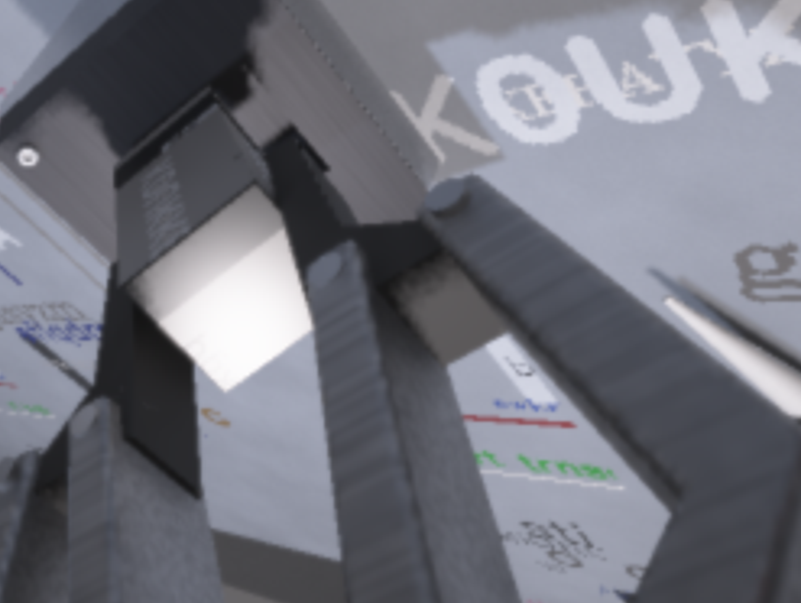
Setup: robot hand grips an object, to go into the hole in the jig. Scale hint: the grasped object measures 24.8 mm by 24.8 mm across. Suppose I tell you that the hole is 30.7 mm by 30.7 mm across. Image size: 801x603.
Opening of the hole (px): (231, 165)
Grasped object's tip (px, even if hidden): (198, 169)
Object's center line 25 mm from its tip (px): (213, 216)
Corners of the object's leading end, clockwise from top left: (116, 164), (207, 88), (279, 174), (190, 244)
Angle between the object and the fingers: 9°
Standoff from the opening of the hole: 4 mm
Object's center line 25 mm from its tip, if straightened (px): (214, 229)
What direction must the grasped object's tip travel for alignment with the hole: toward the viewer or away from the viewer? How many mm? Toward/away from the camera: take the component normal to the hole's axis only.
Away, 3 mm
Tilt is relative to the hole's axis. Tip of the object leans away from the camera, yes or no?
Yes
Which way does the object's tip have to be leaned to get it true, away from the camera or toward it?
Toward
